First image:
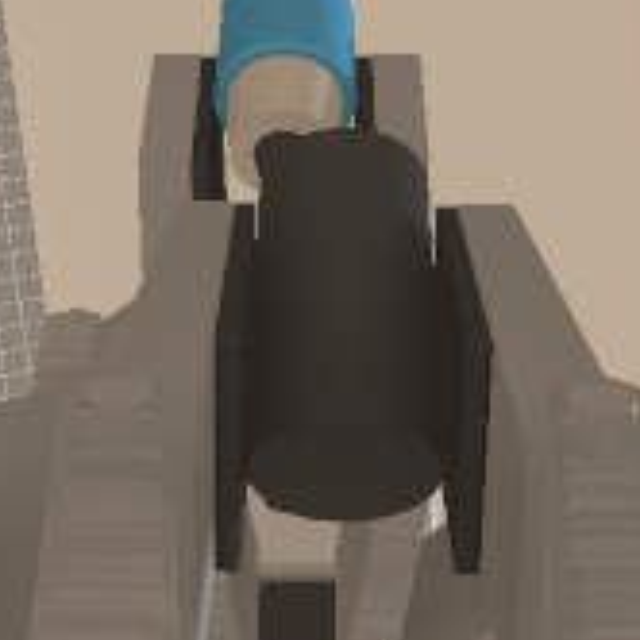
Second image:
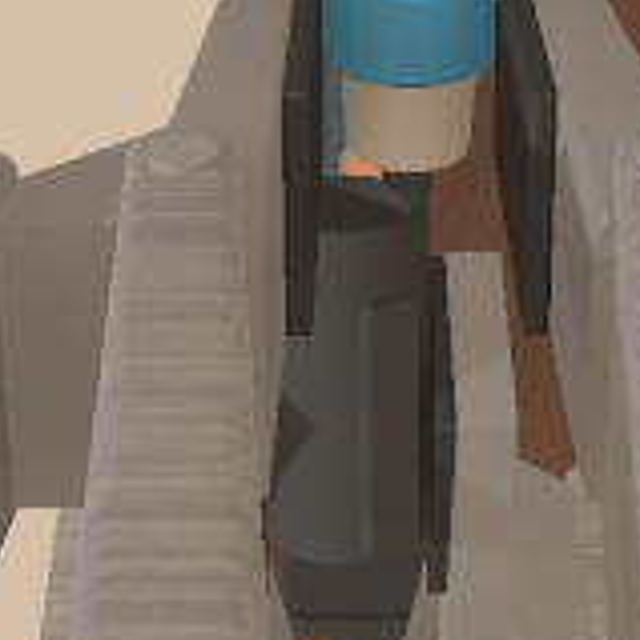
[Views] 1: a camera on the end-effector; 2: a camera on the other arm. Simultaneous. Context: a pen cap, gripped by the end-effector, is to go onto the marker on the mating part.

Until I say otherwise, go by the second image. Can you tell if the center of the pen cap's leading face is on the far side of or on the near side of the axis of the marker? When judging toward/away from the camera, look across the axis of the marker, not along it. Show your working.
The second image: leading end at (342, 202), marker at (407, 199)
The first image: leading end at (344, 183), marker at (282, 191)
Let g be the gap along the axis, d the offset away from the second image's camera, and s the offset to the right in the second image
s ≈ -6.4 mm
In the second image it looks 0.3 mm out along the axis: 0.87 g - 0.49 d - 0.01 s = 0.3
In the first image it looks -1.1 mm out along the axis: 0.63 g - 0.77 d + 0.04 s = -1.1
Solving: g = 1.6 mm, d = 2.4 mm
Answer: Far side

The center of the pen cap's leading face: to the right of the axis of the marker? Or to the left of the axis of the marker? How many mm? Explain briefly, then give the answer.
Leading end at (342, 202), marker at (407, 199)
Gap along the axis ≈ 1.6 mm
Pushed straight on, it lands at (342, 188)
Its miss has a component of 65.4 px left
Scale that way ≈ 10.26 px/mm
Offset = 65.4 / 10.26 = 6.4 mm
Answer: Left, 6.4 mm

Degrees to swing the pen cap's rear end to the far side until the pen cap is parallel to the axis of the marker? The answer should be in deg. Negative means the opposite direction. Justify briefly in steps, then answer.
Leading end at (342, 202)
30 mm back along its center line: (345, 484)
If it were straight, that would be at (344, 453)
The difference has a component of 33.9 px to the near side
At about 6.44 px/mm, that's 33.9 / 6.44 = 5.3 mm
Its rear end leans asin(5.3 / 30) = 10° that way, so its leading end points to the far side
Answer: 10
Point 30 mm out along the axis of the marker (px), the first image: (275, 406)
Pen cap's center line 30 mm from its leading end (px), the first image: (345, 438)
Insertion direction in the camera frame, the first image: [0.00, -0.62, 0.78]
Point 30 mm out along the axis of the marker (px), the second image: (405, 456)
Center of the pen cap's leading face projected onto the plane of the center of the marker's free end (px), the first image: (343, 173)

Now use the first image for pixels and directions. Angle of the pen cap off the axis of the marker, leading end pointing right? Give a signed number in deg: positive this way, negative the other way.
0
